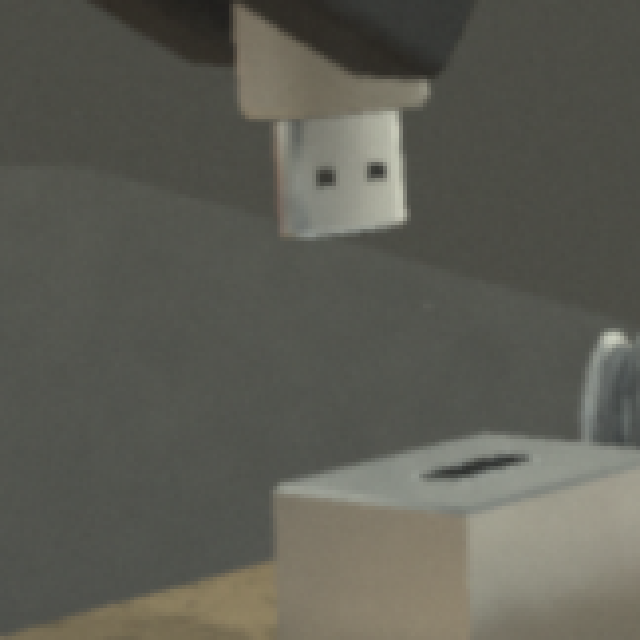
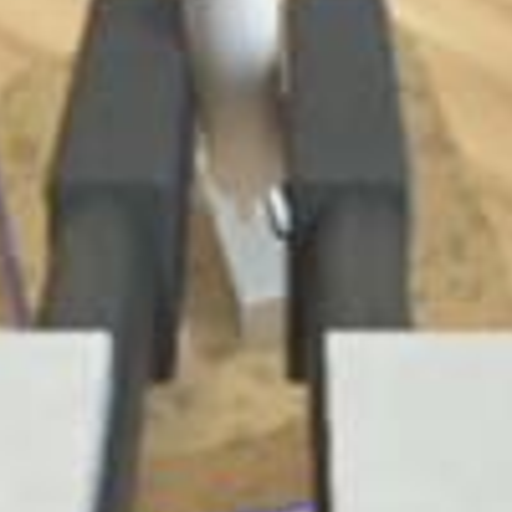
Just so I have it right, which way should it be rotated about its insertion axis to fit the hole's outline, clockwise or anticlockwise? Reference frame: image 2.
Anticlockwise
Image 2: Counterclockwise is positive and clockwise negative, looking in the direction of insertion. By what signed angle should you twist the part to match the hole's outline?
+16°
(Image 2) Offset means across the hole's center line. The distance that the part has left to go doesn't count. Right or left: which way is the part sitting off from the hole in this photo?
left
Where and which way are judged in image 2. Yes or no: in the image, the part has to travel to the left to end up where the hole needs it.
No
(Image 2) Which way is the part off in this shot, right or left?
It's off to the left.
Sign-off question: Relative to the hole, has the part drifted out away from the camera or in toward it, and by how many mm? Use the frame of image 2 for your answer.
In toward the camera, 7 mm
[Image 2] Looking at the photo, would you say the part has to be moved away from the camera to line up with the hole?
Yes
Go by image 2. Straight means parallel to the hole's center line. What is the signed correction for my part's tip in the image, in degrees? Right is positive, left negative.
-3°
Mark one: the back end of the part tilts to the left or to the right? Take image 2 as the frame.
left
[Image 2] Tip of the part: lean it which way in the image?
Left
